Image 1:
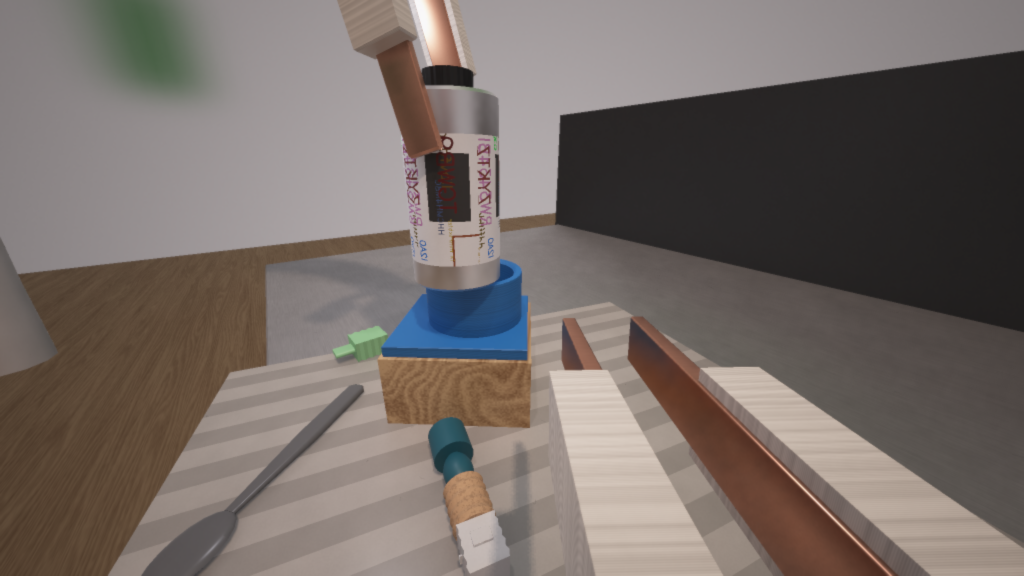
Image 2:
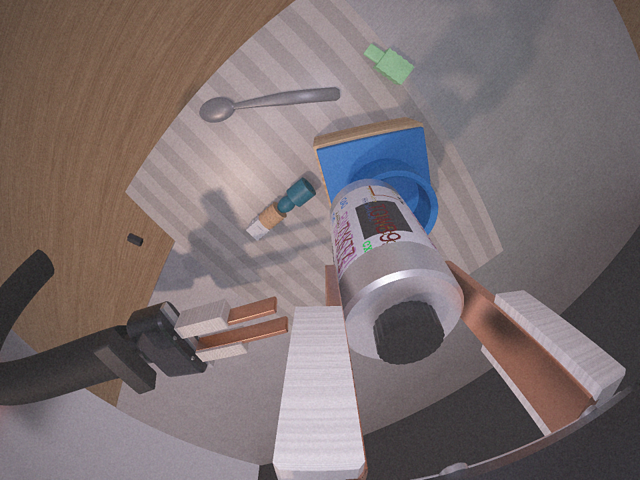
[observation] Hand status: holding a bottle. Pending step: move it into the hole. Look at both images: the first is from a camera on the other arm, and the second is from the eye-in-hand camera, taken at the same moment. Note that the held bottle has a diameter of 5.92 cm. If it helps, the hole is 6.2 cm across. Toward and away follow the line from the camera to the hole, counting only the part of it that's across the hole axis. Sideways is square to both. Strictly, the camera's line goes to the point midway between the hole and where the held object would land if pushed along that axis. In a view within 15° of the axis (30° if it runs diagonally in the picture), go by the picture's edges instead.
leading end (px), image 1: [458, 277]
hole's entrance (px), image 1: [473, 270]
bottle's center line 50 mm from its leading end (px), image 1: [454, 205]
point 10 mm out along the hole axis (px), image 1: [473, 257]
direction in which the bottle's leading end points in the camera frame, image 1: [0.00, 0.94, 0.34]
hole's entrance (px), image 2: [395, 214]
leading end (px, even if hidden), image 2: [367, 213]
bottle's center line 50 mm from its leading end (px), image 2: [379, 247]
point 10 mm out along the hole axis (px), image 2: [398, 220]
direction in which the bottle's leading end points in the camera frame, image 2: [-0.01, -0.51, 0.86]
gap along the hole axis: 1.5 mm
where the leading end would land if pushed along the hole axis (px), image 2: [366, 212]
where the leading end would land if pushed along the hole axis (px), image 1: [458, 280]

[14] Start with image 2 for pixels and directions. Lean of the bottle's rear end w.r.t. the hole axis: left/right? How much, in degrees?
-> right, 1°

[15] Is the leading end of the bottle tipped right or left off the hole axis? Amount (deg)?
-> left, 1°

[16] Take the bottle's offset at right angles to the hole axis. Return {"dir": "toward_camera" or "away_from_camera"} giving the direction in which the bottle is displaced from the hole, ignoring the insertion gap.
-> {"dir": "toward_camera"}

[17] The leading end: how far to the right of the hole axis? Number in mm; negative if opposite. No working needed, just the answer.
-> -20.7

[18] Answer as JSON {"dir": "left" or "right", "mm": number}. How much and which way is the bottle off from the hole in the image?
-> {"dir": "left", "mm": 20.7}
